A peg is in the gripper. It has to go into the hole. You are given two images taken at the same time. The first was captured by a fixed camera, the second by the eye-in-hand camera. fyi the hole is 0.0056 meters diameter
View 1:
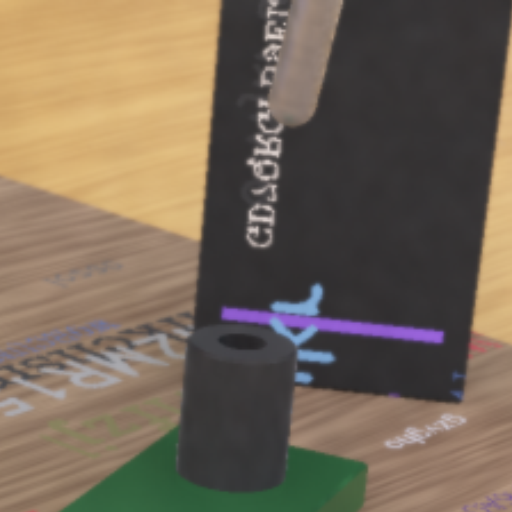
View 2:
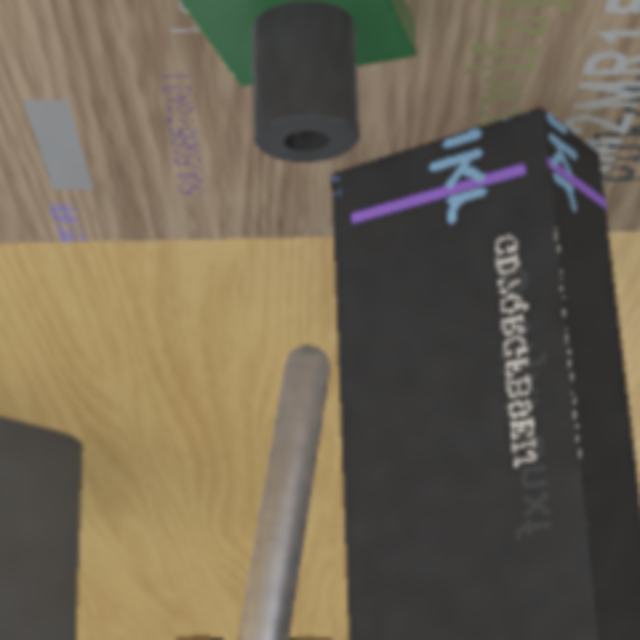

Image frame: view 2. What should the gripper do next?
Tilt the peg's back end 10 degrees to the right, pivoting on its leading end. Shift the peg 4 mm nearer to the camera. Then slide it straight in.

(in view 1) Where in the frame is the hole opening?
(242, 341)

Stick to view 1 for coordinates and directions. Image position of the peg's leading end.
(286, 123)

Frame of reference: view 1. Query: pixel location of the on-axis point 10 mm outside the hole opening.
(250, 256)

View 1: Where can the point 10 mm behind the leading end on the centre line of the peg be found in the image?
(308, 38)

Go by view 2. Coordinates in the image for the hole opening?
(306, 141)

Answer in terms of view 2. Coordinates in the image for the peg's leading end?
(311, 346)

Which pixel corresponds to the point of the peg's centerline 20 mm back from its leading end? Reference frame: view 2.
(283, 515)

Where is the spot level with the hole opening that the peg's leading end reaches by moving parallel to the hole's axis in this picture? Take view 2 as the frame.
(305, 156)

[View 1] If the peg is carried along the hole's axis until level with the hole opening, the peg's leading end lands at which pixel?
(266, 335)

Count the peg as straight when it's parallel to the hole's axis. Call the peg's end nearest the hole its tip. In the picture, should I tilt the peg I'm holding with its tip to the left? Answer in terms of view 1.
No

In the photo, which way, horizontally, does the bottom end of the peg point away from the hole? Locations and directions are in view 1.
Left
